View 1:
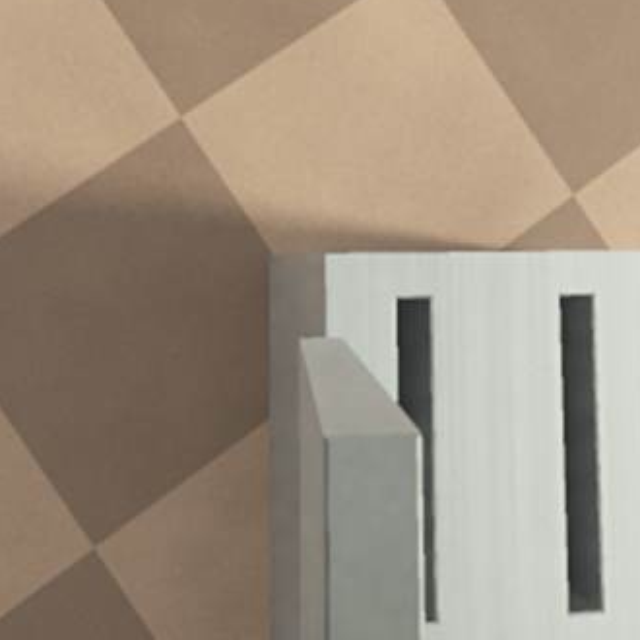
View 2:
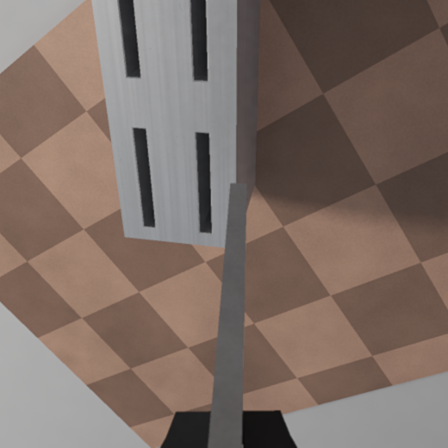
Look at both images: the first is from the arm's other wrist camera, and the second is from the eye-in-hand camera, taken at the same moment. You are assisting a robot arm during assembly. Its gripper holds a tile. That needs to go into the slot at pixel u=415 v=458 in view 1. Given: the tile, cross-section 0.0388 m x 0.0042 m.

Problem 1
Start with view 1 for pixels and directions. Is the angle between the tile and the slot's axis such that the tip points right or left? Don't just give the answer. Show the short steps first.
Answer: Tip at (322, 543)
30 mm back along its center line: (333, 622)
If it were straight, that would be at (390, 621)
The difference has a component of 56.2 px left
At about 13.04 px/mm, that's 56.2 / 13.04 = 4.3 mm
Its tail end leans asin(4.3 / 30) = 8° that way, so its tip points right
So: right
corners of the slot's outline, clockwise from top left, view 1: (396, 298), (431, 297), (436, 622), (400, 624)
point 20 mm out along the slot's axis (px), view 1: (458, 483)
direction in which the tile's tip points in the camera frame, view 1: [-0.06, 0.14, 0.99]
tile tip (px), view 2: (238, 245)
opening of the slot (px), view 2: (204, 186)
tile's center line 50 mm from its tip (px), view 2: (231, 407)
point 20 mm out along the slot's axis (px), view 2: (189, 216)
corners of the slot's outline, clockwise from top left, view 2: (195, 132), (209, 133), (211, 233), (199, 232)
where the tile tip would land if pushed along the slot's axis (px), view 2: (256, 184)
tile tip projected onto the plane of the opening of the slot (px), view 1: (270, 484)
